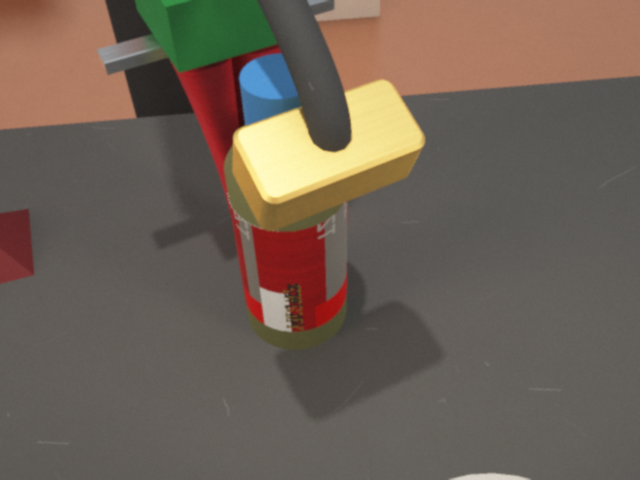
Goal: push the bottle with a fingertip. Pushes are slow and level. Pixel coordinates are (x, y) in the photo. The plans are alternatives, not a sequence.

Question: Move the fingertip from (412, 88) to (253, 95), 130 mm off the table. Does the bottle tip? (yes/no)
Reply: yes

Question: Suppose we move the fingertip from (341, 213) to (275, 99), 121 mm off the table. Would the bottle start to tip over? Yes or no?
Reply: Yes
